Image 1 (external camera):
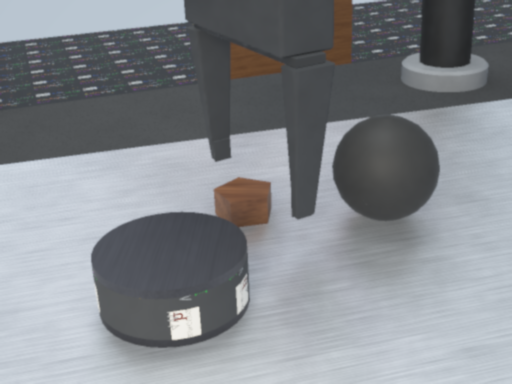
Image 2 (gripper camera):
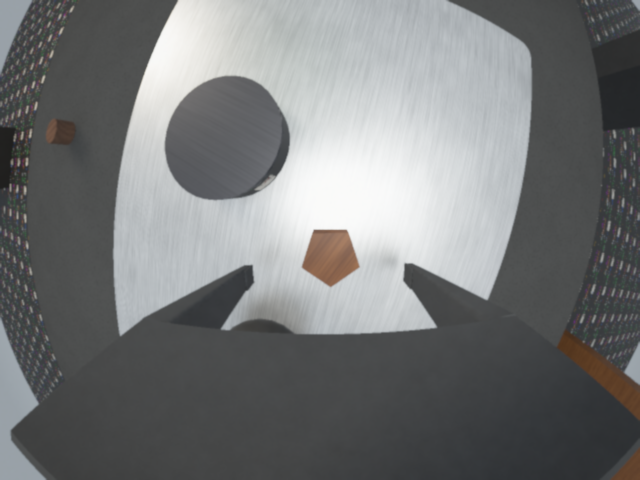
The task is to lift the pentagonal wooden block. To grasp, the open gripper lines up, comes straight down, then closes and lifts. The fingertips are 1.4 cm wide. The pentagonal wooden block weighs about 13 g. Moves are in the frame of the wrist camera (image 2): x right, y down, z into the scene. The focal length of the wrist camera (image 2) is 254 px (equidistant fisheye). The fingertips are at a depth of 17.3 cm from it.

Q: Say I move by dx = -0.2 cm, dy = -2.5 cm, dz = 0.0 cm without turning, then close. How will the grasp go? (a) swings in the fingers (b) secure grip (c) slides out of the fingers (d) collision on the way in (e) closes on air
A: b

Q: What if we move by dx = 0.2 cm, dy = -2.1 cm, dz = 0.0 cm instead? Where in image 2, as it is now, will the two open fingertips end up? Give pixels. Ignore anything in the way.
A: (256, 243) and (406, 241)

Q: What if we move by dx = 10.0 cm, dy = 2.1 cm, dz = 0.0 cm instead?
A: (392, 302) and (507, 291)
